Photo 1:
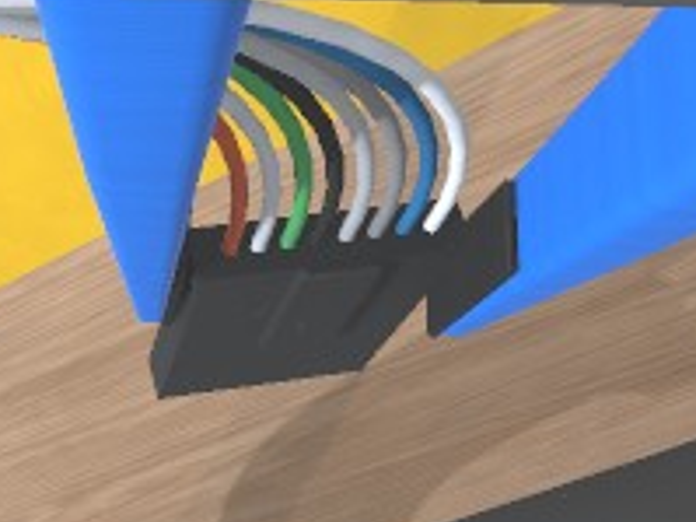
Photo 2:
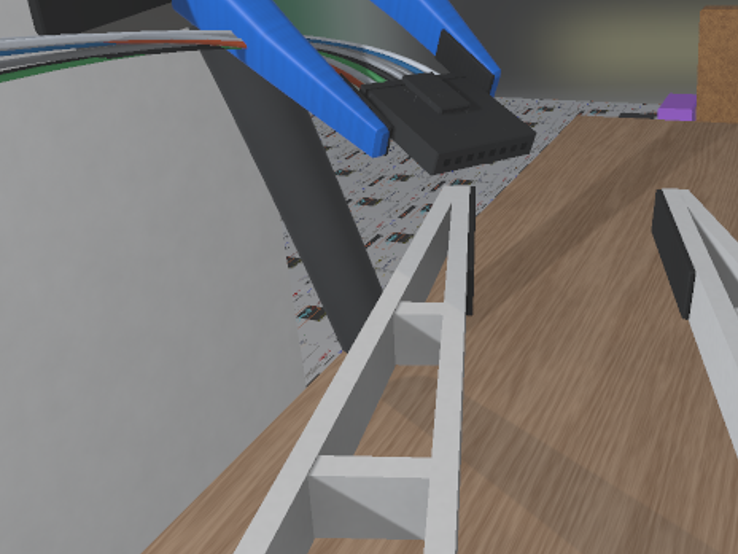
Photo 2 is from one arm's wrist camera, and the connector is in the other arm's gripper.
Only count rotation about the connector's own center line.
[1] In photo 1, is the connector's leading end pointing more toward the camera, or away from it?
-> away

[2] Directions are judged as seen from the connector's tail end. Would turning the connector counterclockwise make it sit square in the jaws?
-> no

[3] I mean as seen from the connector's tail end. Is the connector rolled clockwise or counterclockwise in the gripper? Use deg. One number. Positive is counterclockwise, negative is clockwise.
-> +14

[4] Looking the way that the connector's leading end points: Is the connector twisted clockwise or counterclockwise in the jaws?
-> counterclockwise
